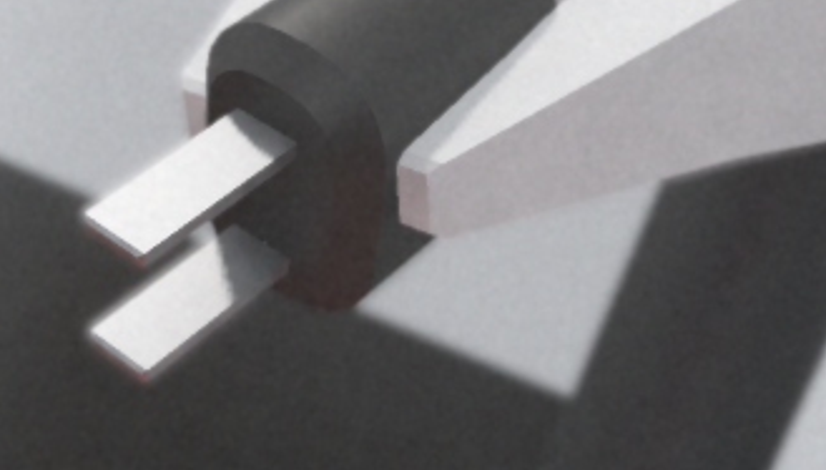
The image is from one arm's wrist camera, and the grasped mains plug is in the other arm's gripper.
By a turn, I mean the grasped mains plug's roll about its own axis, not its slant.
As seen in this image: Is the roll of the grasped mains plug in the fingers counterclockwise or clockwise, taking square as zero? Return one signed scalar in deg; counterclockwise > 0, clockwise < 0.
-13
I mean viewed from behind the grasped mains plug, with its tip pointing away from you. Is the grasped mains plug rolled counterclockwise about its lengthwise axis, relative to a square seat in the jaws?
yes
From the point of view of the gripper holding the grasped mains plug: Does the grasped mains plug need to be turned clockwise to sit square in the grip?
yes
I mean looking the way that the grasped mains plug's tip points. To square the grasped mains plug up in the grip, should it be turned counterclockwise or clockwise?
clockwise
